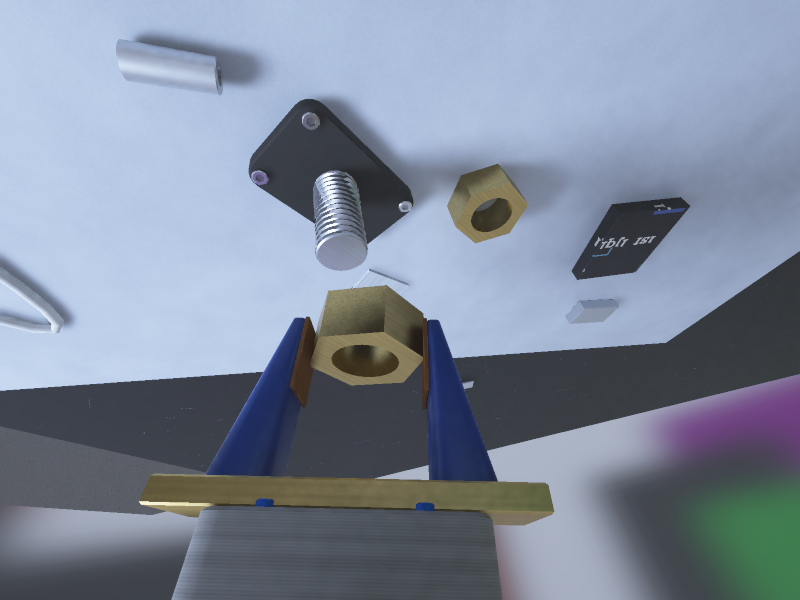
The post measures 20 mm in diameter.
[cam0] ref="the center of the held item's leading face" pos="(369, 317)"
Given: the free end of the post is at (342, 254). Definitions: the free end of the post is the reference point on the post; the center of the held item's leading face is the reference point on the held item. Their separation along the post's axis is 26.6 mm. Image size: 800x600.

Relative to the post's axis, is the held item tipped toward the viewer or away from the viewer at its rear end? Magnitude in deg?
1° toward
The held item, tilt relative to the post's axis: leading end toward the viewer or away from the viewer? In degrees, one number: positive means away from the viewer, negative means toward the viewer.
+1
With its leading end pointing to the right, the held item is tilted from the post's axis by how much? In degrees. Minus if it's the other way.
+11
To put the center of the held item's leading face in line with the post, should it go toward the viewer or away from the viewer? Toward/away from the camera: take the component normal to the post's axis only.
Toward
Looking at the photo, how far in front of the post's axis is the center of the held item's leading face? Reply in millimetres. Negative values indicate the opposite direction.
-4.9
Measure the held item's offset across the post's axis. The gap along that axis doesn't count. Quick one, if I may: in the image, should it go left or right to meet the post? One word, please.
left
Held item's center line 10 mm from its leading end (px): (367, 342)
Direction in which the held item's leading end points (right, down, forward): [0.02, -0.78, 0.63]
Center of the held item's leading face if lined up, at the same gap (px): (347, 311)
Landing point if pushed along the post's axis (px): (361, 261)
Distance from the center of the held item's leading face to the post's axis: 8.5 mm
